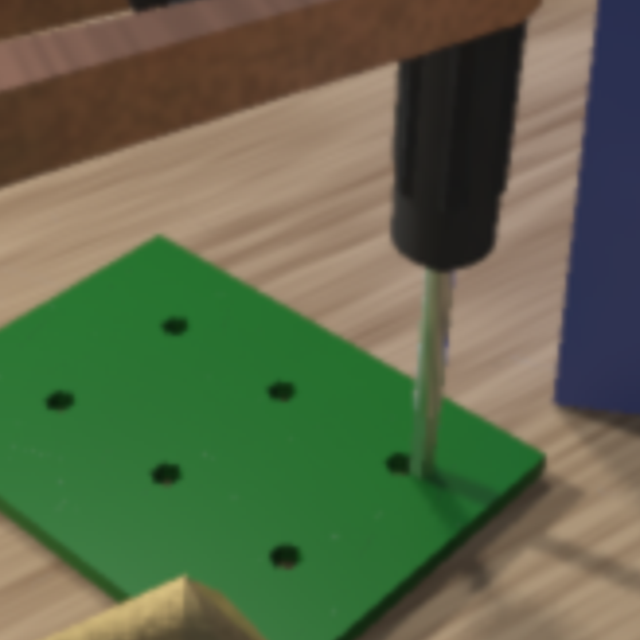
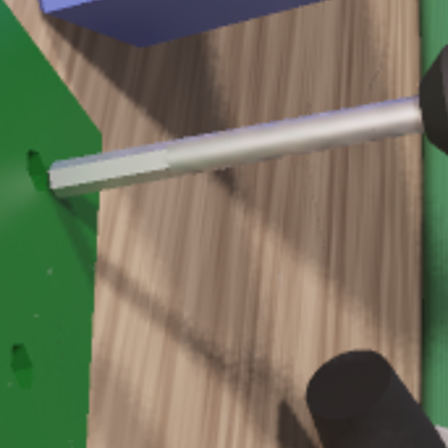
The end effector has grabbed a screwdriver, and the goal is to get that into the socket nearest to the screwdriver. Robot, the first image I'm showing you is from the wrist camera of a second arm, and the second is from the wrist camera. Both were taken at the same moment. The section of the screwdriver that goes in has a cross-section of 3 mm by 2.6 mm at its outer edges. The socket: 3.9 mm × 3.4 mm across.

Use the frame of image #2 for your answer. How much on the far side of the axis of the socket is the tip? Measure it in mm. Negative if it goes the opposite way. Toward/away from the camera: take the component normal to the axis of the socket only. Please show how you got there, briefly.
Image #2: tip at [53, 180], socket at [37, 170]
Image #1: tip at [421, 469], socket at [400, 463]
Let g be the gap along the axis, d the offset away from image #2's camera, and s the offset downward in image #2
s ≈ 1.1 mm
In image #2 it looks 1.1 mm out along the axis: 0.93 g + 0.37 d = 1.1
In image #1 it looks 2.4 mm across the axis (right is positive): 1.0 d + 0.05 s = 2.4
Solving: g = 0.2 mm, d = 2.3 mm
Final answer: 2.3
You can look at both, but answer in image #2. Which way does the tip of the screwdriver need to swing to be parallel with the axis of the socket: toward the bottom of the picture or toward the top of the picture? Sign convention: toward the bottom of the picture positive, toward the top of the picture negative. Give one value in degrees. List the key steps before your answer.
Tip at [53, 180]
30 mm back along its center line: [412, 115]
If it were straight, that would be at [405, 91]
The difference has a component of 25.0 px toward the bottom of the picture
At about 12.38 px/mm, that's 25.0 / 12.38 = 2.0 mm
Its back end leans asin(2.0 / 30) = 4° that way, so its tip points toward the top of the picture
Final answer: 4
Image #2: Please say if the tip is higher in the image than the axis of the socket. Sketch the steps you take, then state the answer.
Tip at [53, 180], socket at [37, 170]
Gap along the axis ≈ 0.2 mm
Pushed straight in, it lands at [51, 181]
Its miss has a component of 13.6 px toward the bottom of the picture
Scale that way ≈ 12.33 px/mm
Offset = 13.6 / 12.33 = 1.1 mm
Final answer: No
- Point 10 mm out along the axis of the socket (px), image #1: [402, 396]
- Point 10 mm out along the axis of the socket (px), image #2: [154, 141]
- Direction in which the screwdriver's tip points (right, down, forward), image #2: [-0.98, 0.18, 0.05]
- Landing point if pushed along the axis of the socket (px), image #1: [421, 470]
